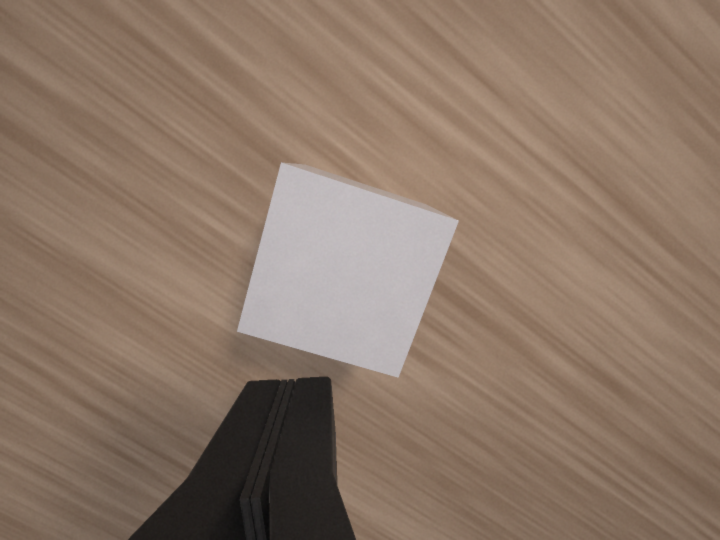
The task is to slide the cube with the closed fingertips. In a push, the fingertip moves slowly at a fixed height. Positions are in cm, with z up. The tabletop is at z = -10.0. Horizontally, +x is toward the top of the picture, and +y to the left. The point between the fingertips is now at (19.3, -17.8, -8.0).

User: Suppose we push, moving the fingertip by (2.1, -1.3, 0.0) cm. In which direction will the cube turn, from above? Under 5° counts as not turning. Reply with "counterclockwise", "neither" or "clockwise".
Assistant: counterclockwise

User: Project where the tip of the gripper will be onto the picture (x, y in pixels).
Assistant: (349, 323)
